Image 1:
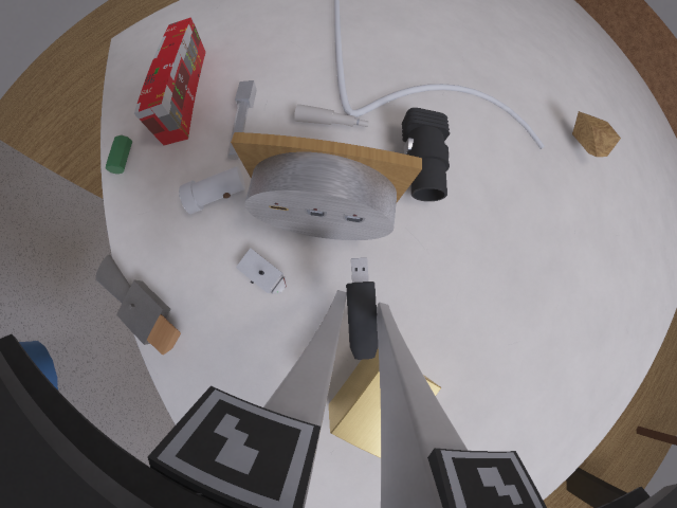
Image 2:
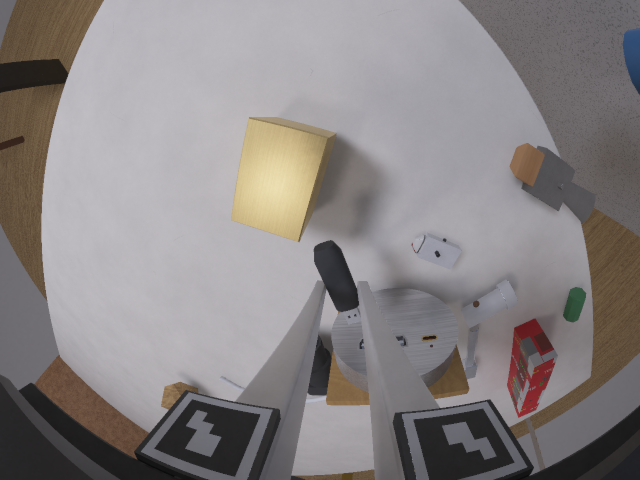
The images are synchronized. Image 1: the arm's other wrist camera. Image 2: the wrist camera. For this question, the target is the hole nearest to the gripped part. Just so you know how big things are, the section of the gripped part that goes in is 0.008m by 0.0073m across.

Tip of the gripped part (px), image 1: (358, 259)
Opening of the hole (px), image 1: (353, 219)
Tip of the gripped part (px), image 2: (355, 318)
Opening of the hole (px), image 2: (366, 343)
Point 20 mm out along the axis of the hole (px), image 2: (364, 320)
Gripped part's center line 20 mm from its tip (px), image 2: (343, 292)
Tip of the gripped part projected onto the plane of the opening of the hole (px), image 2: (357, 340)
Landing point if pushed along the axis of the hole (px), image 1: (363, 222)

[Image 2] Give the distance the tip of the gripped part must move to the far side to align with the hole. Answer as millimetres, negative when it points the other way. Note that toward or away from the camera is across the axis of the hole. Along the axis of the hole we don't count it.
-3.3

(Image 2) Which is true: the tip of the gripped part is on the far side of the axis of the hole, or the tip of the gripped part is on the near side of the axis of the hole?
Far side

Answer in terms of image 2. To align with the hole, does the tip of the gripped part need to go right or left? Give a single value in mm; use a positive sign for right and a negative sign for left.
5.3

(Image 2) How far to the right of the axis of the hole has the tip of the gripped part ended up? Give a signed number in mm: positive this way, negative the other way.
-5.3

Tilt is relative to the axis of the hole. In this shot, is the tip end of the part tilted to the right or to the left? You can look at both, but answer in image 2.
It's tilted to the right.

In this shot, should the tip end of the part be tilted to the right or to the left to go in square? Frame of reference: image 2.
It should be tilted to the left.

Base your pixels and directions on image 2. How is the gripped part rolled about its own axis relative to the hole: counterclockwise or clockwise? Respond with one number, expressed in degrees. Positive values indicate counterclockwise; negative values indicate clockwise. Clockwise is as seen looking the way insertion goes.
4.3

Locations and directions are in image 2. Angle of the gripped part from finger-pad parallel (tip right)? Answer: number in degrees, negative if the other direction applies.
20.2
